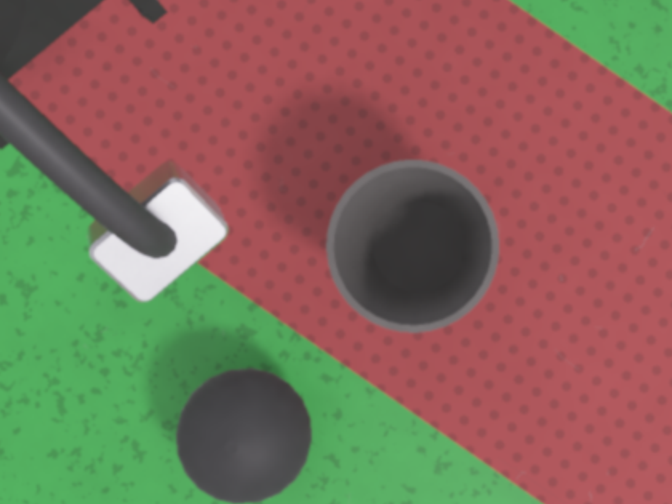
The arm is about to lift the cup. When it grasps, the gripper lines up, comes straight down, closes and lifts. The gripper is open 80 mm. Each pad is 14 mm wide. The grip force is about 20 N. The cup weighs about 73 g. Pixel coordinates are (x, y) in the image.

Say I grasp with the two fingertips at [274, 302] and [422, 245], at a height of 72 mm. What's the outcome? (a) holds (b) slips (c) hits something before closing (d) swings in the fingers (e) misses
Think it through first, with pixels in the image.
Way in: clear.
The fingers overlap it by 21 mm from their tips.
Width at the pads: 6 mm
Once gripped, the pads press on it about 15° from head-on.
Weight: about 73 g
Center of mass: [416, 246], 39 mm horizontally from the middle of where it's gripped
The pads can hold that.
Answer: a
